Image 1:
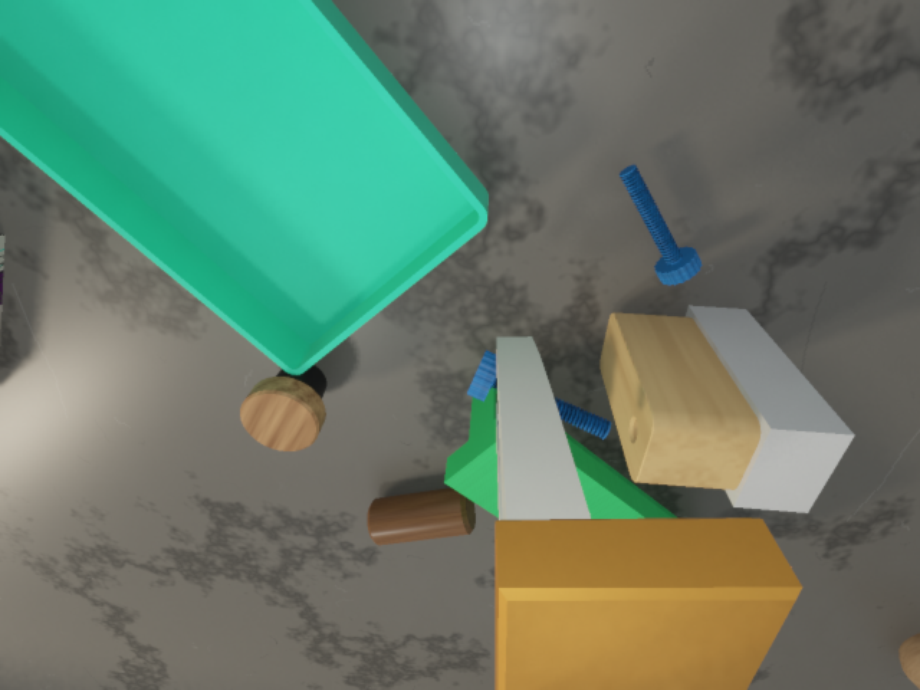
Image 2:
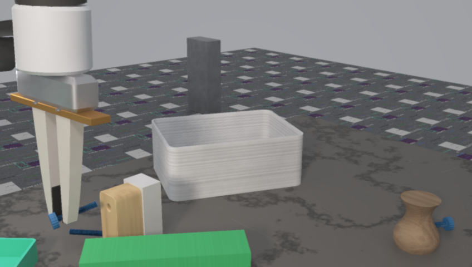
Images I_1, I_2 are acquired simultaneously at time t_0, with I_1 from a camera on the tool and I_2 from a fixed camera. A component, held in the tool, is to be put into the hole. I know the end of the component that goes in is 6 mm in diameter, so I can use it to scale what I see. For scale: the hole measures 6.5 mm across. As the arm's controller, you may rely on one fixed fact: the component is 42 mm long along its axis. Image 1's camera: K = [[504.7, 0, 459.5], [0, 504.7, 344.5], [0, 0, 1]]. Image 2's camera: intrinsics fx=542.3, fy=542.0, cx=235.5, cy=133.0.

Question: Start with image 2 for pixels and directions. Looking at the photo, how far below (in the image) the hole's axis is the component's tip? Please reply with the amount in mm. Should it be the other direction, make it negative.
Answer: -6.9
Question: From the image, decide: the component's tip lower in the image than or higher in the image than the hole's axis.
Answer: Higher
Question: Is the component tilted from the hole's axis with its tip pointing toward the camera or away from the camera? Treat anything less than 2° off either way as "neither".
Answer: Toward
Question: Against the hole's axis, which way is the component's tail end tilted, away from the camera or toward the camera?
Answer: Away
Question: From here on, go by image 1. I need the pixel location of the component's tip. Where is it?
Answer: (607, 430)
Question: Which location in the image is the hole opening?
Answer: (633, 429)
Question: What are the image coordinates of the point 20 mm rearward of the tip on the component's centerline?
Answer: (544, 402)
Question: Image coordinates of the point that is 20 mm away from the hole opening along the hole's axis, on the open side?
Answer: (567, 424)
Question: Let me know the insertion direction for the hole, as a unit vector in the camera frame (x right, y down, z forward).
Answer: [1.00, 0.07, -0.04]
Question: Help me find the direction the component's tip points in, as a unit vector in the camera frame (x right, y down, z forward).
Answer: [0.91, 0.40, -0.05]
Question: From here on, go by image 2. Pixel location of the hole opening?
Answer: (108, 207)
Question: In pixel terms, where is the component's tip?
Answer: (96, 203)
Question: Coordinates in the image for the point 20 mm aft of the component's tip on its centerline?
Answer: (75, 212)
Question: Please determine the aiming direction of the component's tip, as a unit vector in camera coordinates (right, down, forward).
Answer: [0.85, -0.33, 0.40]
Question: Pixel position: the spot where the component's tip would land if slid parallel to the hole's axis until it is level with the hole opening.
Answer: (105, 200)
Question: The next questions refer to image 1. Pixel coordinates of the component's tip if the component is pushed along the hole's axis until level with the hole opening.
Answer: (640, 432)
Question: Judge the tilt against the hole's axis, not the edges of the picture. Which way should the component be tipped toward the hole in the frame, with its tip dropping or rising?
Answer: rising
